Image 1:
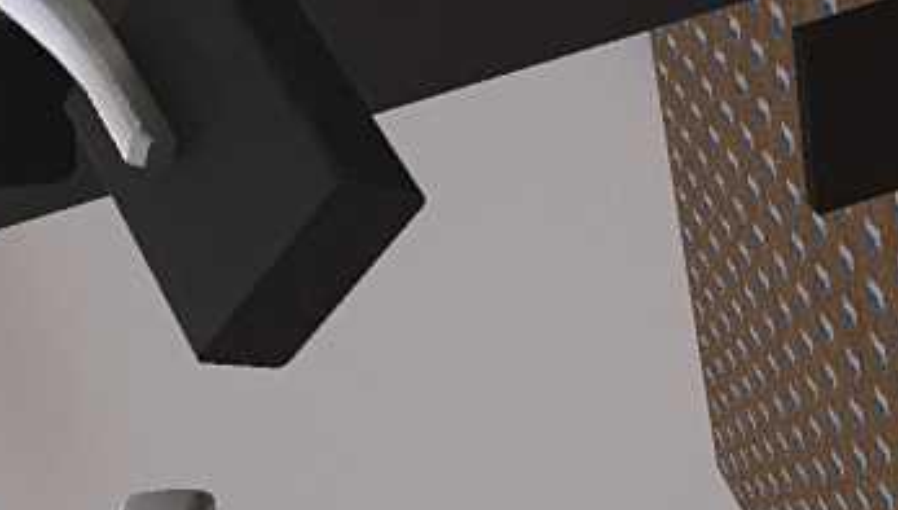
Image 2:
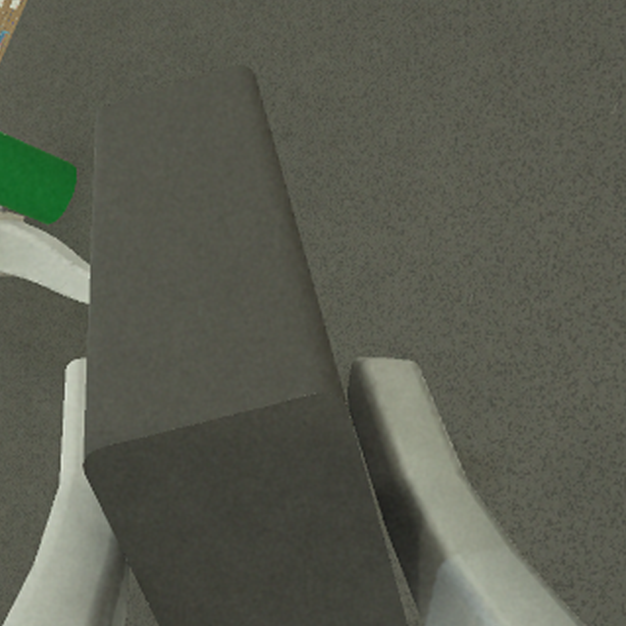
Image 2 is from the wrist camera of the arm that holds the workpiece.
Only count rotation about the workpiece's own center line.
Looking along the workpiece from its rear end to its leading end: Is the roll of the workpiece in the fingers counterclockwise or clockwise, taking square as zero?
Counterclockwise
